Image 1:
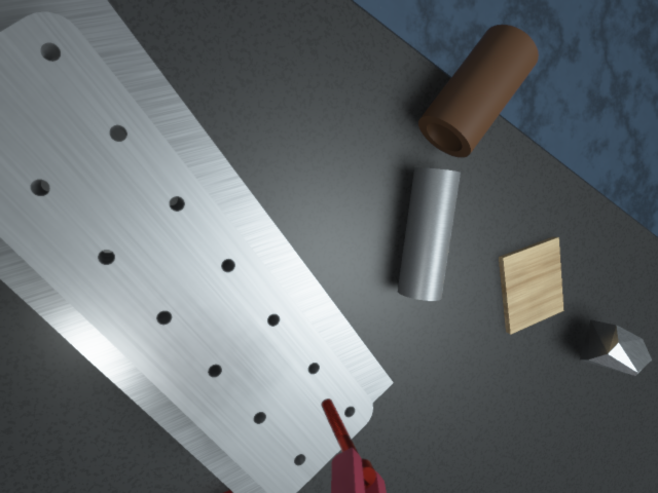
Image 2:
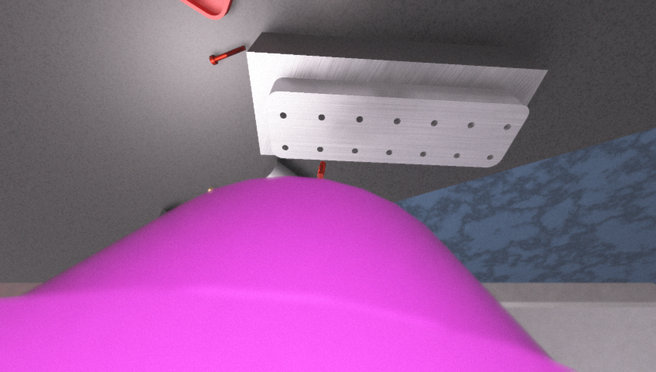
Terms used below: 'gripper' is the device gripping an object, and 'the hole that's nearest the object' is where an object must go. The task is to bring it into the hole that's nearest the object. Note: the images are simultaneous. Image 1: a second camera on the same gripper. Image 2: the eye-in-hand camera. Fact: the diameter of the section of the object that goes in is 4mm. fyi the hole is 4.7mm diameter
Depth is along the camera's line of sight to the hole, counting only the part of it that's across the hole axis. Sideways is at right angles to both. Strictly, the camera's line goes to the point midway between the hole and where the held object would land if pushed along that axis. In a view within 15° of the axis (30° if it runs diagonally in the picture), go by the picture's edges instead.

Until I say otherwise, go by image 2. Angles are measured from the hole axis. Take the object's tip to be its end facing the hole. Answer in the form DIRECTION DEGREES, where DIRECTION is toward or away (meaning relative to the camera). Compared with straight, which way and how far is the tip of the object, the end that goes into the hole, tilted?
away 10
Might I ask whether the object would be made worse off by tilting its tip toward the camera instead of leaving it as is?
No
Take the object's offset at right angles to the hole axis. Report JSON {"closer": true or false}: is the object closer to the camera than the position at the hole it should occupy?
{"closer": true}
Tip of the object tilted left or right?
Right
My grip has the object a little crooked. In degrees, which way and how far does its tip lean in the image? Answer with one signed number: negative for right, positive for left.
-4°
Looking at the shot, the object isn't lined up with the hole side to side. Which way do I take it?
Left
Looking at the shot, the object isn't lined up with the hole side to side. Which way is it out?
Right
